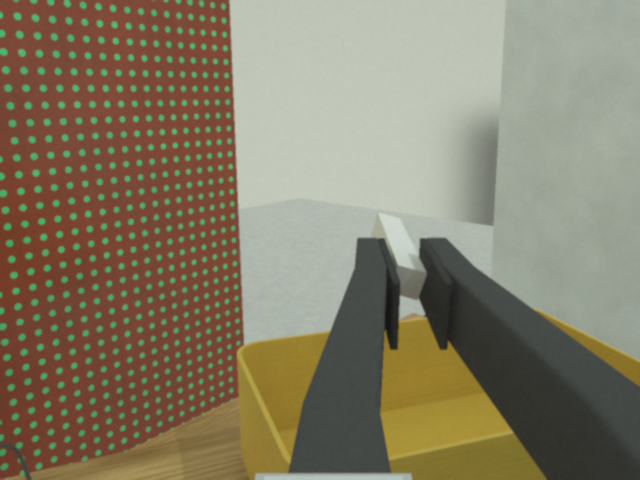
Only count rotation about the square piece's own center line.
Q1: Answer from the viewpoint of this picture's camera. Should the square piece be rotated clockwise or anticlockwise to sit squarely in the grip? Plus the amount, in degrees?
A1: 15.8° anticlockwise
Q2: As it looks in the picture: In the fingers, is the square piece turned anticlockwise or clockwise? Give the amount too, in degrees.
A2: 15.8° clockwise
